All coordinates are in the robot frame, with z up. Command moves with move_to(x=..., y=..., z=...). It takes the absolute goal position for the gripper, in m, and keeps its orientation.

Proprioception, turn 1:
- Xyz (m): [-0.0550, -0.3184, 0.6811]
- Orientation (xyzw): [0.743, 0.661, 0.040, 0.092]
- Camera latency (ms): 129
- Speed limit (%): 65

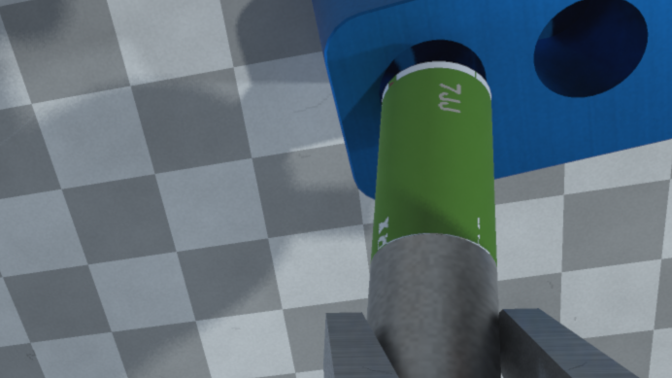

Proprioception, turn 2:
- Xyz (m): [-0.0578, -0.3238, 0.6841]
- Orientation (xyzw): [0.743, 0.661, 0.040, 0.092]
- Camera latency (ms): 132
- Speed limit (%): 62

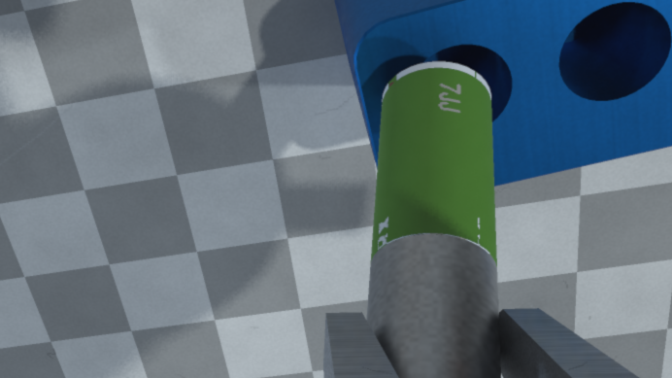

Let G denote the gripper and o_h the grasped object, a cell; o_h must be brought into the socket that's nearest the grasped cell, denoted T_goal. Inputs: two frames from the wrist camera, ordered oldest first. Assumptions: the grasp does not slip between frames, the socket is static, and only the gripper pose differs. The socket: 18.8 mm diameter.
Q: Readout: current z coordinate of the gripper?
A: 0.6841 m
